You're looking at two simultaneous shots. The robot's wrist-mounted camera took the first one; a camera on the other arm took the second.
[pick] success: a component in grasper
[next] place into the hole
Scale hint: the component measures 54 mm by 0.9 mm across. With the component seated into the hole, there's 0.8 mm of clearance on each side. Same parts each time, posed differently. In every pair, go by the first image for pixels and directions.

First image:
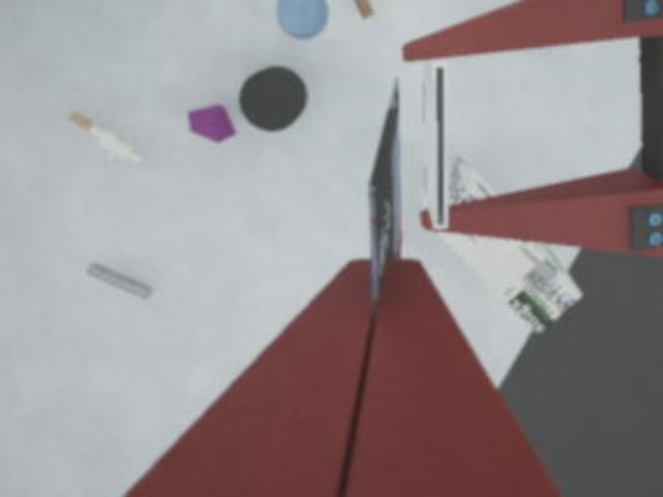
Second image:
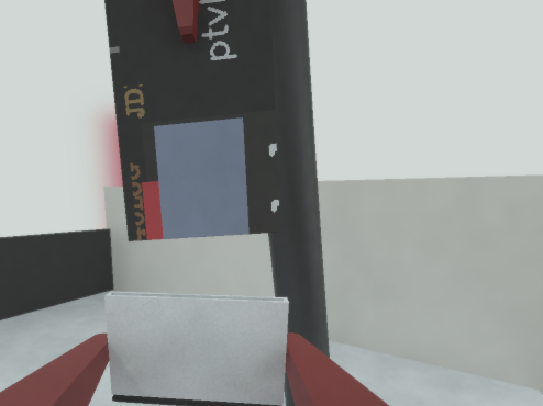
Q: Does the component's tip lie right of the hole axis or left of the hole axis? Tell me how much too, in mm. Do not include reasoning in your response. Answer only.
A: 14.9 mm left
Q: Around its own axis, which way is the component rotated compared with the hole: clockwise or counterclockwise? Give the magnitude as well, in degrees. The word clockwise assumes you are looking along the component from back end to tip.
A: 0°
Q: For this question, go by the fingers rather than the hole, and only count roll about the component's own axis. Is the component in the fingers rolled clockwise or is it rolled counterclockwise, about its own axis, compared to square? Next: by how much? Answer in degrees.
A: 0°
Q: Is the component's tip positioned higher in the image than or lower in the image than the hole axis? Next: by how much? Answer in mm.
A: 0.1 mm lower
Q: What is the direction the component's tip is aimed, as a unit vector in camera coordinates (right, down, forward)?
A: [0.02, -0.27, 0.96]
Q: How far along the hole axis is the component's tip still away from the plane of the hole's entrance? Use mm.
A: 17.2 mm

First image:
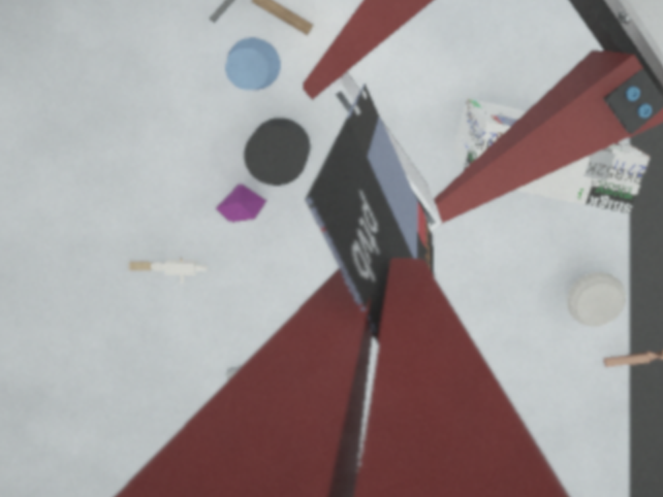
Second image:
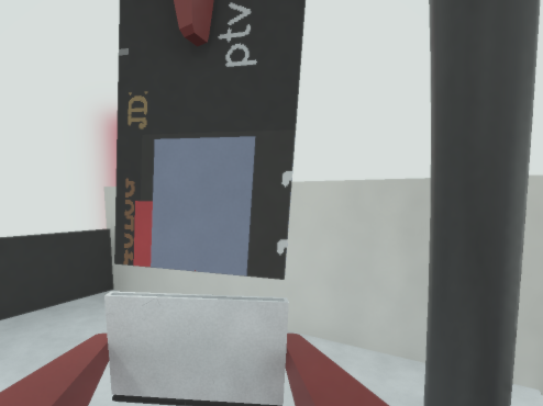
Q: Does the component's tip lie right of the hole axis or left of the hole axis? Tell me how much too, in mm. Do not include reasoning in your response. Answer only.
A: 3.6 mm right
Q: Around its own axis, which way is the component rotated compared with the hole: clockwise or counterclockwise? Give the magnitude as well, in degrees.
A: 11° clockwise
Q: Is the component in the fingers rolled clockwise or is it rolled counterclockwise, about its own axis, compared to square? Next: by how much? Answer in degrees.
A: 22° counterclockwise
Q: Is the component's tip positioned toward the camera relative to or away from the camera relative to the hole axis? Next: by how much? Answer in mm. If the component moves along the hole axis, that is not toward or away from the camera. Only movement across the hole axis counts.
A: 1.7 mm toward
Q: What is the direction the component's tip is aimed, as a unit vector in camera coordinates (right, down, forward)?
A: [0.02, -0.27, 0.96]
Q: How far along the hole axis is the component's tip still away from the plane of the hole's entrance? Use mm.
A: 9.3 mm

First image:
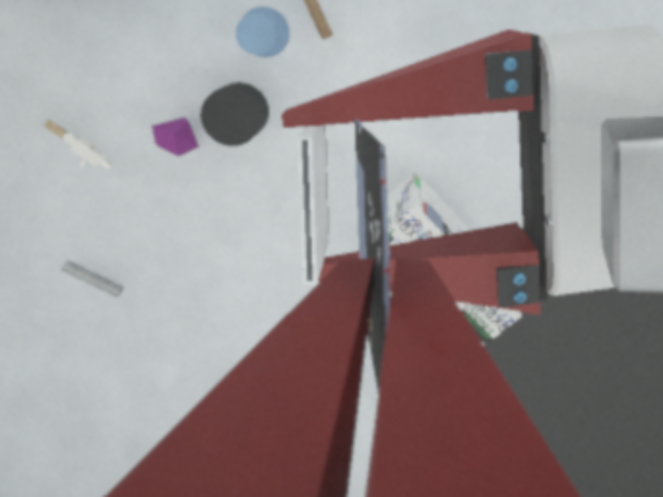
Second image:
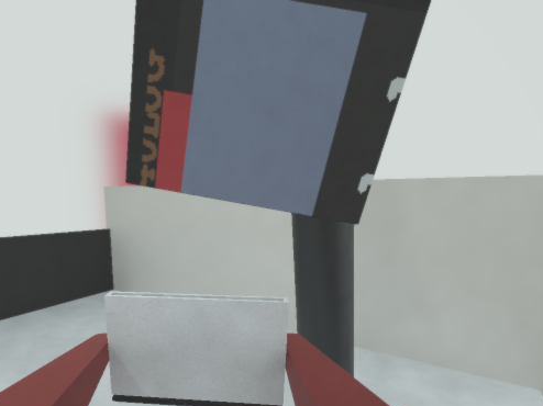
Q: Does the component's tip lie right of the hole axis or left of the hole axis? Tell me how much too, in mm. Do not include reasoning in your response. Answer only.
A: 15.7 mm right
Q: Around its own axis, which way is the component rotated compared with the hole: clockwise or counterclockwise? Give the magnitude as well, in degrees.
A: 1° counterclockwise
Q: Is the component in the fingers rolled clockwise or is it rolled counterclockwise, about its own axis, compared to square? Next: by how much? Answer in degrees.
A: 1° counterclockwise
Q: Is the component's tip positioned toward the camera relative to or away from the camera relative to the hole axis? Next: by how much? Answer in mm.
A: 20.5 mm toward
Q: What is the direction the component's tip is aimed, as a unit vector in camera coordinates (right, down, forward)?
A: [-0.16, -0.06, 0.99]
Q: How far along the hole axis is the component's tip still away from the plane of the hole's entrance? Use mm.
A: 29.9 mm

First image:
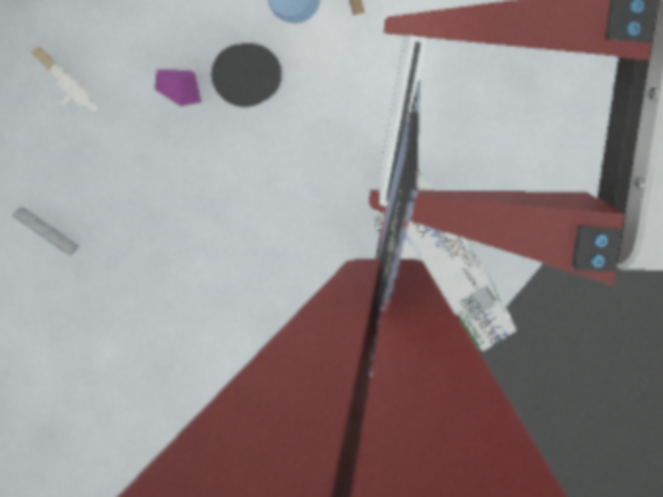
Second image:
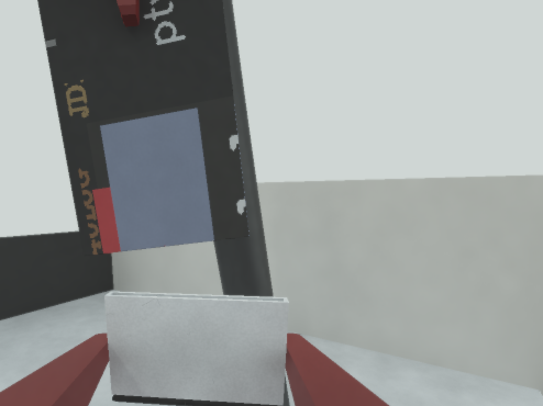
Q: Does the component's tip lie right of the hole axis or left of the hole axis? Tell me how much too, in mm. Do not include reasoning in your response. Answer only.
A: 2.4 mm left
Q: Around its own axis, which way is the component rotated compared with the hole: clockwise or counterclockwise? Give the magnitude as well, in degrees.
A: 3° clockwise
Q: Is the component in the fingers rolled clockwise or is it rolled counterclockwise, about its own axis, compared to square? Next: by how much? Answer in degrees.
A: 14° clockwise
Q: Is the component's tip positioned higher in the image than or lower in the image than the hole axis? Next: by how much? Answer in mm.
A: 9.9 mm lower
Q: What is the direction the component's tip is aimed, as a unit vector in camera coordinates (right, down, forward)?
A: [0.02, -0.27, 0.96]
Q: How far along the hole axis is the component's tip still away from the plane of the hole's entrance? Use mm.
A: 15.8 mm

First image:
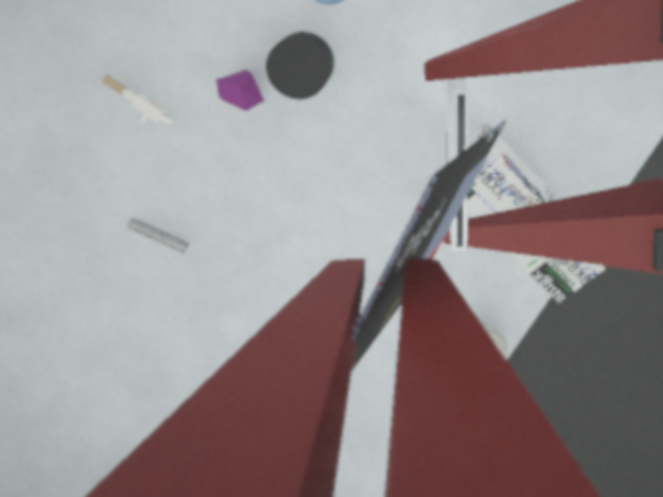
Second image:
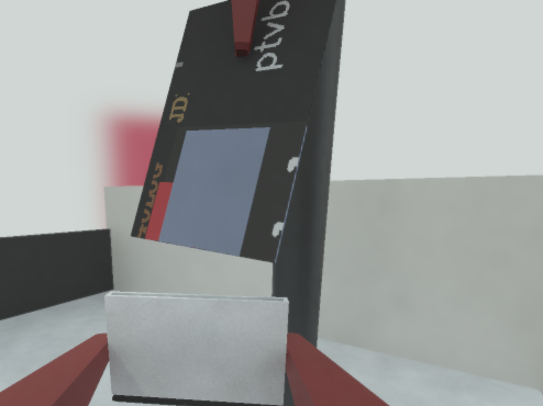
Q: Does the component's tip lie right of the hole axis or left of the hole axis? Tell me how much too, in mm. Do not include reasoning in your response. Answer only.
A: 0.1 mm left
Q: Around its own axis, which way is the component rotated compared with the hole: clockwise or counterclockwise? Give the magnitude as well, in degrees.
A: 26° clockwise
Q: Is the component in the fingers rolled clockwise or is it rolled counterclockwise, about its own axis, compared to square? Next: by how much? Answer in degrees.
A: 27° clockwise
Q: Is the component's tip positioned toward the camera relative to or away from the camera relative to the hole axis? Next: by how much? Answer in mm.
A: 0.6 mm away
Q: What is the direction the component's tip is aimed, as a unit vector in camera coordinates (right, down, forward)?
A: [0.28, -0.11, 0.95]
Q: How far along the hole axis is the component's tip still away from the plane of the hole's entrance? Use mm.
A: 15.7 mm
